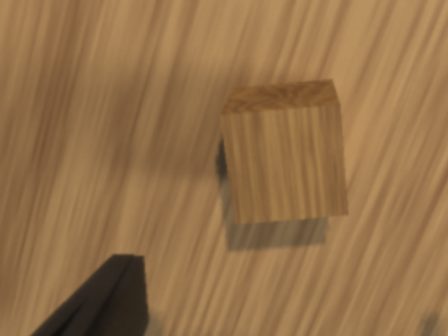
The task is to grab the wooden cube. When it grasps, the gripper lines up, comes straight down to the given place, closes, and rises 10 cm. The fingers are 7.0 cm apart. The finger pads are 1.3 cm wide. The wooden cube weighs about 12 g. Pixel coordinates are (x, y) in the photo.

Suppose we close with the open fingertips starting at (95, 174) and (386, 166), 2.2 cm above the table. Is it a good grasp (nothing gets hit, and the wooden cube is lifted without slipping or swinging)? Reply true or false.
true
